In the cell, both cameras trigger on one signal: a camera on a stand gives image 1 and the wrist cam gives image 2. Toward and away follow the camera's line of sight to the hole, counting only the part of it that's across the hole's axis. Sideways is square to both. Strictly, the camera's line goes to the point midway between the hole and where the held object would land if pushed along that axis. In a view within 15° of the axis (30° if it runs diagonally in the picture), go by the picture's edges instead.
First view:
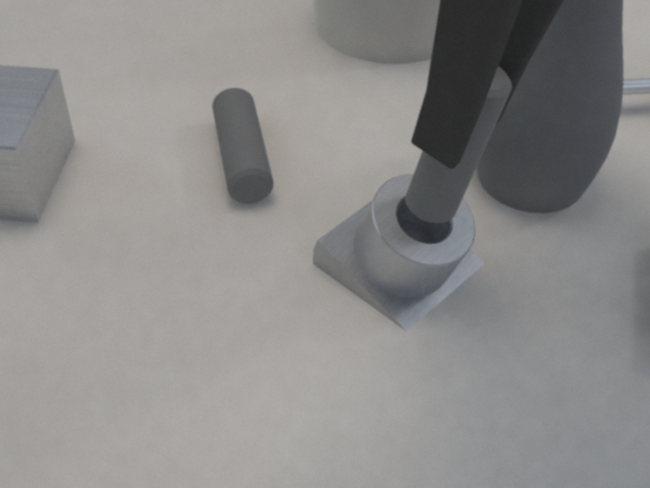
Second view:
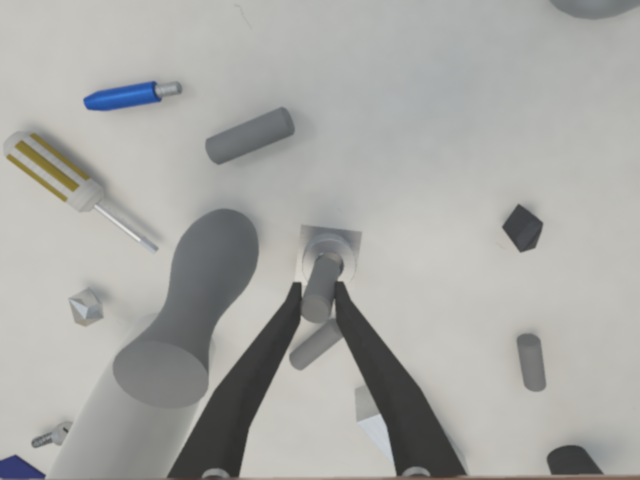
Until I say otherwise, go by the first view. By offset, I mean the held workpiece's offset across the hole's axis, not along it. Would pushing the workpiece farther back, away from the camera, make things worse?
Yes
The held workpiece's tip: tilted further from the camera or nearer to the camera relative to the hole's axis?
nearer
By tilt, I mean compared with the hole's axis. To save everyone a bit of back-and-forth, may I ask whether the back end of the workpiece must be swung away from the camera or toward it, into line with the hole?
Toward
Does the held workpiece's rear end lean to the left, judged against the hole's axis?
yes
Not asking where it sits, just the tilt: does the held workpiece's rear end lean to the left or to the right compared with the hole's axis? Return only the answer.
left
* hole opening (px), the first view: [424, 218]
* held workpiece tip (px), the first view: [429, 207]
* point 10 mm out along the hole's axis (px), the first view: [438, 195]
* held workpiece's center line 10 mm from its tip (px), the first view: [441, 177]
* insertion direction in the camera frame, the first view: [-0.25, 0.50, 0.83]
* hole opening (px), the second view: [329, 266]
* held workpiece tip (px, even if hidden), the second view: [326, 268]
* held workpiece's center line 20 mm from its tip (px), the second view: [321, 287]
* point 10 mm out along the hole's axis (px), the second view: [329, 271]
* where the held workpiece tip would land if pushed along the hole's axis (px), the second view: [326, 267]
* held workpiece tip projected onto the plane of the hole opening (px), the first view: [425, 213]
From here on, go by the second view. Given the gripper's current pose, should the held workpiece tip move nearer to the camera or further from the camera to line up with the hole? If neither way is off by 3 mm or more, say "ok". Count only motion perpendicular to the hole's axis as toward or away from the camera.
ok
